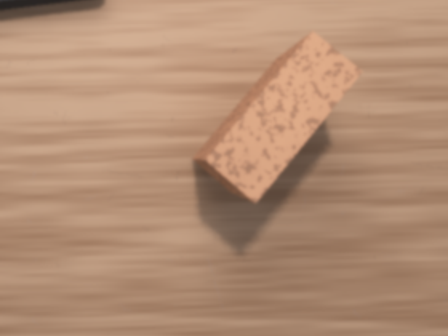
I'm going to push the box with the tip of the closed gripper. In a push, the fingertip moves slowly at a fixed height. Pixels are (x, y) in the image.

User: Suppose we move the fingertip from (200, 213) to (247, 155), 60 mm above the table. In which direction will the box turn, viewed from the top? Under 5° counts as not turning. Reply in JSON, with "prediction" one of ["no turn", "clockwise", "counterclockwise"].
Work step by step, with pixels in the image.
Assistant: In the image, it goes mostly up.
The center of mass is at (267, 120). Projected to the push's height, it's at (278, 117).
The push's line passes through the center of mass.
Pushing up, through the center of mass, slides it with almost no turn.
Answer: {"prediction": "no turn"}
